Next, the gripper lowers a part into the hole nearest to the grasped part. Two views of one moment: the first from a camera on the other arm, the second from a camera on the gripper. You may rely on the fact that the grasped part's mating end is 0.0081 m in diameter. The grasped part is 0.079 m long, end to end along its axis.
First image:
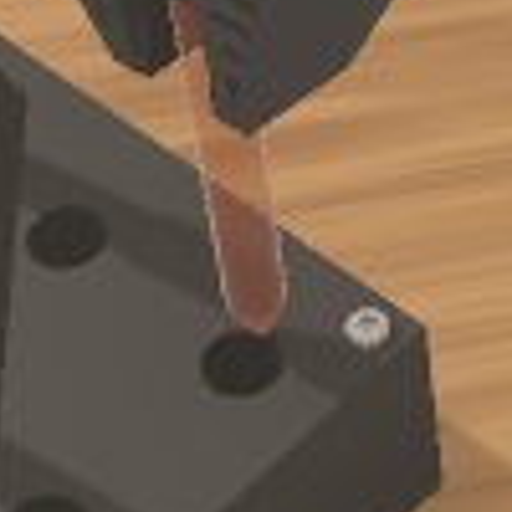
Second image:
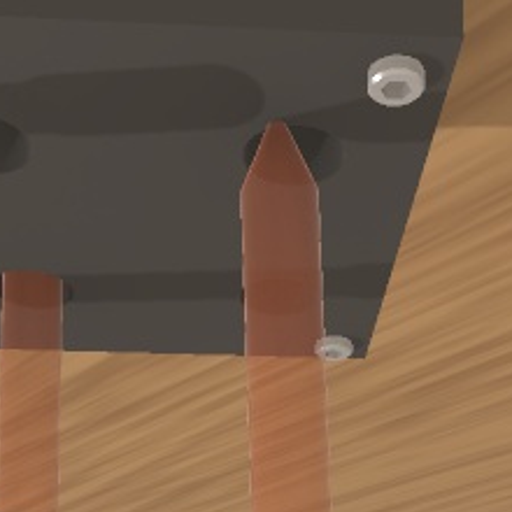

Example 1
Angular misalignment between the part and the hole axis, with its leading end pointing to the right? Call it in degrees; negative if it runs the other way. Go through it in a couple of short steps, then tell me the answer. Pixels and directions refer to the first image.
Leading end at (261, 328)
30 mm back along its center line: (237, 188)
If it were straight, that would be at (232, 182)
The difference has a component of 4.0 px to the right
At about 8.23 px/mm, that's 4.0 / 8.23 = 0.5 mm
Its back end leans asin(0.5 / 30) = 1° that way, so its leading end points to the left
=> -1

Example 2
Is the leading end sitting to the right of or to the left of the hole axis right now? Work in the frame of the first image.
right

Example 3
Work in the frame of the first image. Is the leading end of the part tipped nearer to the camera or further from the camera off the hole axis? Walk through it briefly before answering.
If it were straight, the part would be seen about 38° from end-on
It's seen about 36° from end-on
Its back end leans 38 - 36 = 2° nearer to the camera, so its leading end points further from the camera
=> further

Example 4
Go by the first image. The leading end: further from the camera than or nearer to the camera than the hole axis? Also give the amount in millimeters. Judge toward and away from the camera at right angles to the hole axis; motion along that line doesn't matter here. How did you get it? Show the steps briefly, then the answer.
The first image: leading end at (261, 328), hole at (242, 363)
The second image: leading end at (277, 126), hole at (293, 156)
Let g be the gap along the axis, d the offset away from the first image's camera, and s the offset to the right in the first image
s ≈ 3.3 mm
In the first image it looks 4.0 mm out along the axis: 0.61 g + 0.79 d - 0.01 s = 4.0
In the second image it looks -2.8 mm out along the axis: 0.85 g - 0.33 d - 0.41 s = -2.8
Solving: g = 0.2 mm, d = 4.9 mm
=> 4.9 mm further

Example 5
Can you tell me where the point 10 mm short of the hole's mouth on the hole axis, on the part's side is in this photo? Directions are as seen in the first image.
(232, 317)

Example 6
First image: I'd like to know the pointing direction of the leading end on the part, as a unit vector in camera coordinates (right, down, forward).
[-0.07, 0.62, 0.78]

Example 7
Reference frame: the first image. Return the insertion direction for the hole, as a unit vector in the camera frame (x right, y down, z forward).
[-0.05, 0.65, 0.76]

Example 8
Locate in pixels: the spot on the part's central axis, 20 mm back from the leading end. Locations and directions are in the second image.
(284, 311)

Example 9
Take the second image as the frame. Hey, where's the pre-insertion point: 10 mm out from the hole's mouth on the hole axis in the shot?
(293, 243)

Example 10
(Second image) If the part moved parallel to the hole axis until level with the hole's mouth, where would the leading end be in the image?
(277, 125)

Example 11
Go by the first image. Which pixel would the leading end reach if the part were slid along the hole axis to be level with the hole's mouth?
(261, 329)

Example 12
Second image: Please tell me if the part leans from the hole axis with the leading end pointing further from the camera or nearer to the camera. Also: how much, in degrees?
1 degree nearer
